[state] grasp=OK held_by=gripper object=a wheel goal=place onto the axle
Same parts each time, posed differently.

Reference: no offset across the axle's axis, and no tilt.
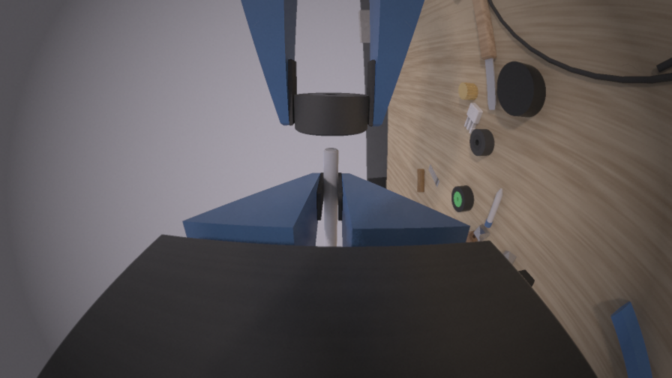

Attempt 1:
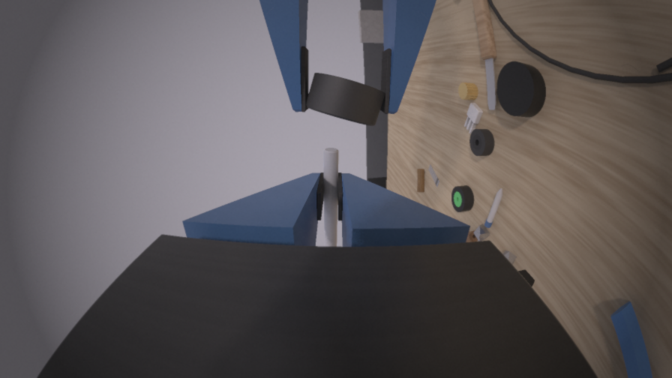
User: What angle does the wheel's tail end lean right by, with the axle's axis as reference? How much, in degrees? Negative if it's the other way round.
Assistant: 15
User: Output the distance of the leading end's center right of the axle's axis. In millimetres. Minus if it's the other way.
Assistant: 4.3

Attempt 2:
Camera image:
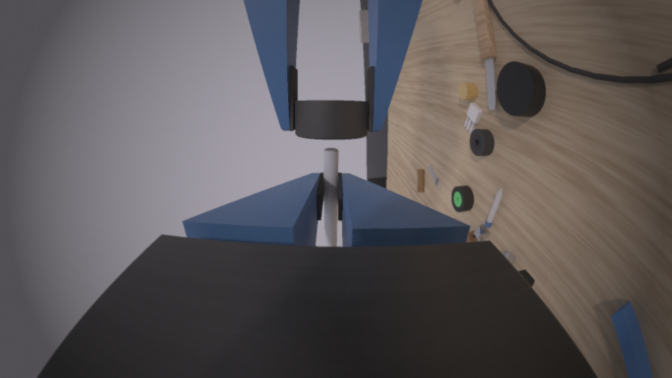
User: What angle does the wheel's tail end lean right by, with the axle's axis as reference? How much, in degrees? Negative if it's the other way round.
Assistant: 0
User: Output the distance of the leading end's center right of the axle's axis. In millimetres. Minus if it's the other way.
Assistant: 0.0
